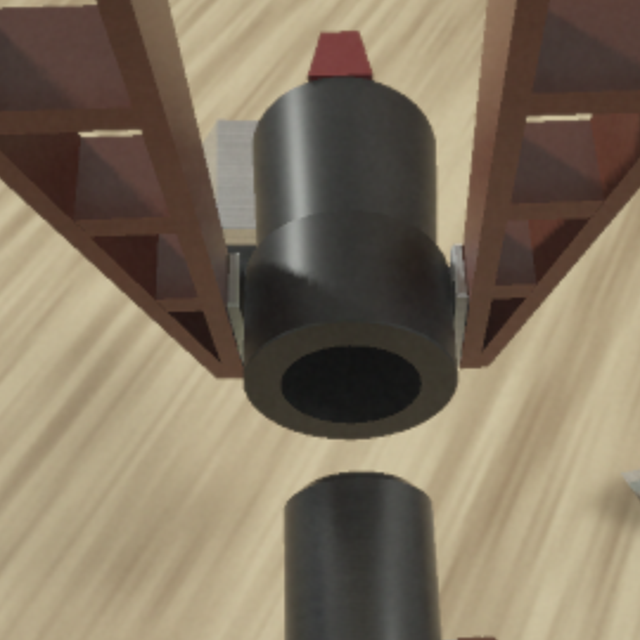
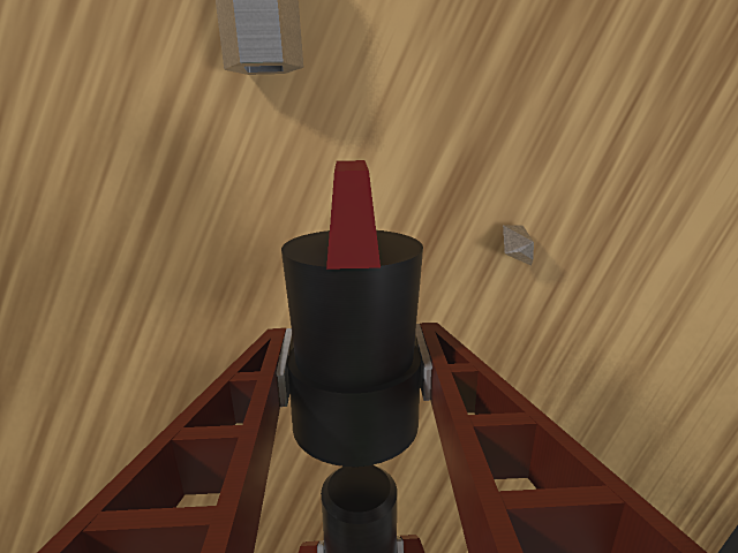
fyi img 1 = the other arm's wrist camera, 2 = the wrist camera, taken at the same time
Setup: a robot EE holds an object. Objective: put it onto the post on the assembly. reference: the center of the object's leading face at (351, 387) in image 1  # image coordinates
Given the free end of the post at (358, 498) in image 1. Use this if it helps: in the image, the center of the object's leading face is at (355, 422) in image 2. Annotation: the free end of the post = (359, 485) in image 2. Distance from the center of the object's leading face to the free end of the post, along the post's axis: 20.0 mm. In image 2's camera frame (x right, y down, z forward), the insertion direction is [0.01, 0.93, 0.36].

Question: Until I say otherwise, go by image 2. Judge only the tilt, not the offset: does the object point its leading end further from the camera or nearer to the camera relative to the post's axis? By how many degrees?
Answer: nearer, 2°

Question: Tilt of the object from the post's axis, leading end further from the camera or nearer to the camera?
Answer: nearer

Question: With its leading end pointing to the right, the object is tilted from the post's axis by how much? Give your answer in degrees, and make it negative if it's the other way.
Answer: 0

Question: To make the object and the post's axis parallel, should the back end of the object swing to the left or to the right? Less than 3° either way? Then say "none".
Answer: none

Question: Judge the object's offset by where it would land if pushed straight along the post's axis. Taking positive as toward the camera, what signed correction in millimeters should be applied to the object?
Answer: +2 mm

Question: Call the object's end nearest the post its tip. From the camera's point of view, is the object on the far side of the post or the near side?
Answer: The far side
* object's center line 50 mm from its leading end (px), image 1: (344, 149)
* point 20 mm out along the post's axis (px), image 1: (353, 379)
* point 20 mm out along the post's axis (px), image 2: (357, 427)
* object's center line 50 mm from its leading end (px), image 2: (352, 240)
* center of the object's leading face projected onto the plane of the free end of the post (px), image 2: (357, 480)
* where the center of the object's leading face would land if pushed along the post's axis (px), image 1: (355, 503)
